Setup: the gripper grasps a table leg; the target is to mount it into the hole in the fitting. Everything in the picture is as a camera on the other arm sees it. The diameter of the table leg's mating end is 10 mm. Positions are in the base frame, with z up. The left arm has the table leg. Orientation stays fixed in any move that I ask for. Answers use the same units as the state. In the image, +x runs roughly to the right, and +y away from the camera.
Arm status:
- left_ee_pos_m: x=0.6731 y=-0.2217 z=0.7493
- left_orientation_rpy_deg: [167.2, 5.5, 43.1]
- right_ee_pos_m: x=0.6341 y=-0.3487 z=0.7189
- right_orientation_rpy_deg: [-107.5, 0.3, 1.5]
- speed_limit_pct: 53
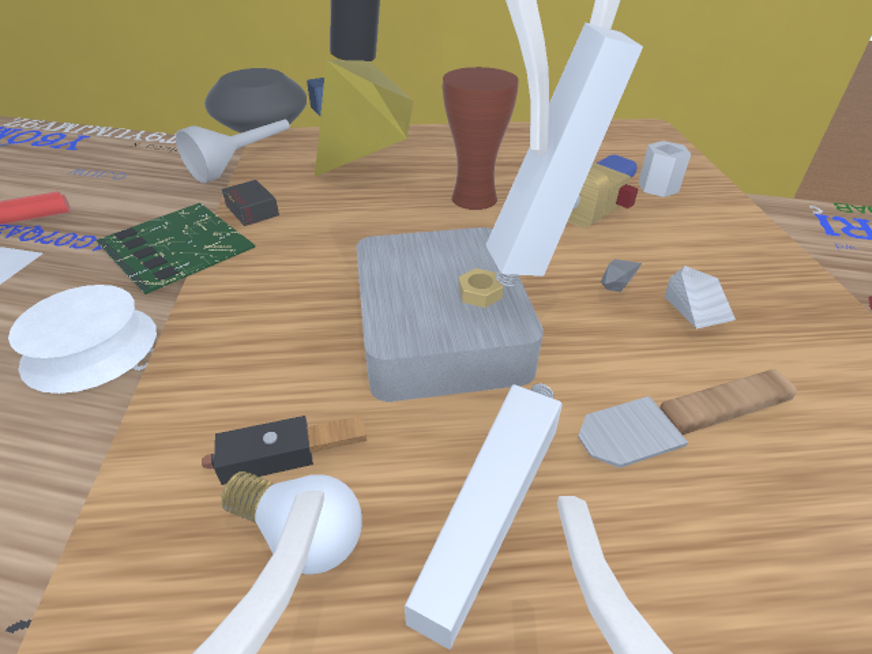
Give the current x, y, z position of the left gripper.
x=0.6731 y=-0.2217 z=0.7493

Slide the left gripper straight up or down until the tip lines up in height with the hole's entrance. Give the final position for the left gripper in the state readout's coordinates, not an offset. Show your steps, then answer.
Now at x=0.6731 y=-0.2217 z=0.7493
Move by x=0.0000 y=0.0000 z=-0.0052
x: 0.6731 + 0.0000 = 0.6731
y: -0.2217 + 0.0000 = -0.2217
z: 0.7493 - 0.0052 = 0.7441
=> x=0.6731 y=-0.2217 z=0.7441

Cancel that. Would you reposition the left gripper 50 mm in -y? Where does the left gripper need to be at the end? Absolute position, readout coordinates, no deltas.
x=0.6731 y=-0.2717 z=0.7493
